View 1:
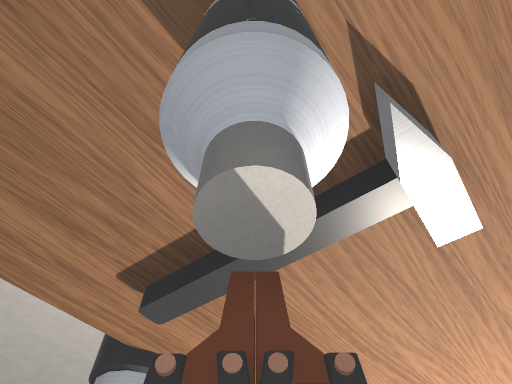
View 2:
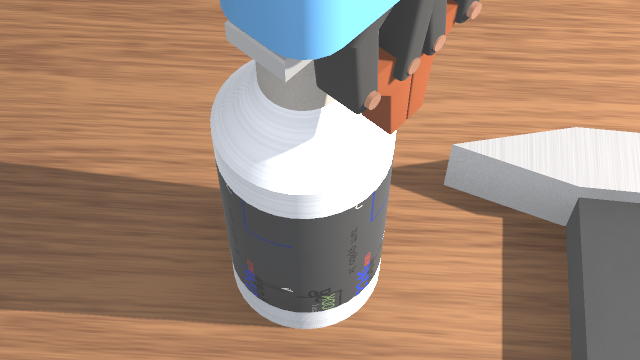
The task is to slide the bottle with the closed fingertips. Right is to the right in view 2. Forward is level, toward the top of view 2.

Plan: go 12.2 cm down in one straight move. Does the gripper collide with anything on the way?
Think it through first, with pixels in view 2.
Path of the gripper's tip: [392, 109] to [370, 304]
Height above the table: 12.9 cm to 0.7 cm
After 3.1 cm, a finger hits the bottle at [377, 158].
Answer: Yes.
